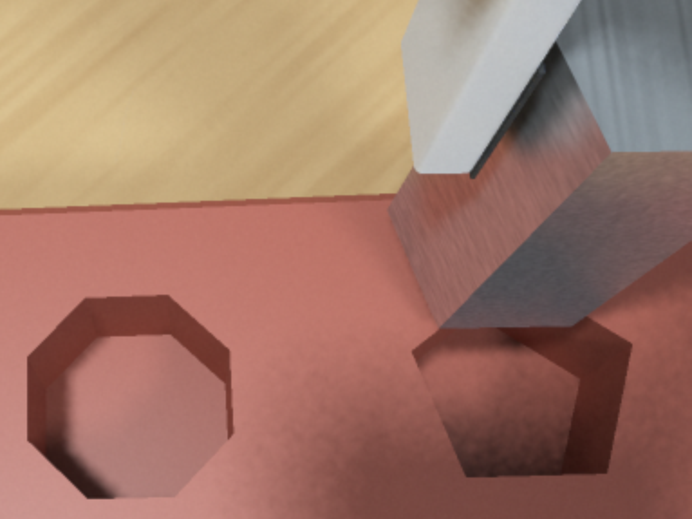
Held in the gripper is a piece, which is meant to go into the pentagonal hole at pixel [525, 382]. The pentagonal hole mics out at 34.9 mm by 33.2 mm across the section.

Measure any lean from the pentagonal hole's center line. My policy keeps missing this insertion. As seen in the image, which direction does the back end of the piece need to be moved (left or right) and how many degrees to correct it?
Left, 2.9 degrees
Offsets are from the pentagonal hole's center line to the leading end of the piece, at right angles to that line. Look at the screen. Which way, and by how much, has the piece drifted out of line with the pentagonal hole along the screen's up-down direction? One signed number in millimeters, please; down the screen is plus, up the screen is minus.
-22.7 mm
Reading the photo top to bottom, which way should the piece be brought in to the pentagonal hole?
Toward the bottom
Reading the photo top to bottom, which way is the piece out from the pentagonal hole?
Toward the top
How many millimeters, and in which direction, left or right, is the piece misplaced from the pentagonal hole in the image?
3.5 mm, left
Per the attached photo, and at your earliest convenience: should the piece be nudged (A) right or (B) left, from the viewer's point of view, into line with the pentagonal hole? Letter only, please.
A
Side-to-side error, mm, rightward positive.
-3.5 mm
